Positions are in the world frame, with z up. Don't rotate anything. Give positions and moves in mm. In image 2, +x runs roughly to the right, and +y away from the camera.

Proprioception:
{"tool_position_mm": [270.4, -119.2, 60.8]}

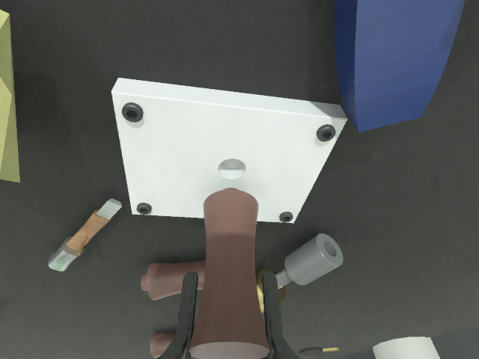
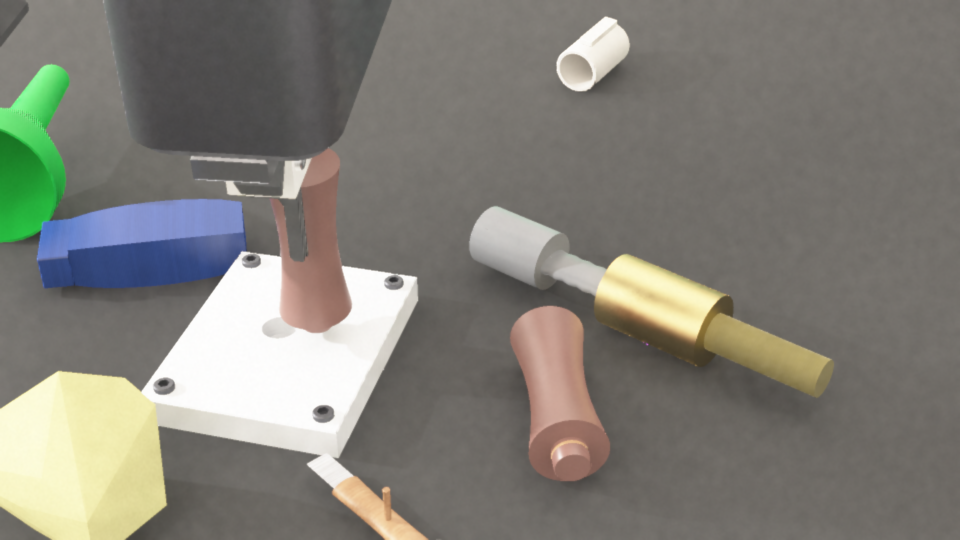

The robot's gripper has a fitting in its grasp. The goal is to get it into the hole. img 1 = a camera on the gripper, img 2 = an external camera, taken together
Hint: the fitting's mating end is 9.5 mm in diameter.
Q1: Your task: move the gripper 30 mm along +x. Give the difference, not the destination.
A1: [30.0, 0.0, 0.0]

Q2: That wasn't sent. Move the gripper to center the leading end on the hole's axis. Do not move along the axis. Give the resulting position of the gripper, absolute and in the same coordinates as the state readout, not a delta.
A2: [259.2, -117.1, 60.8]
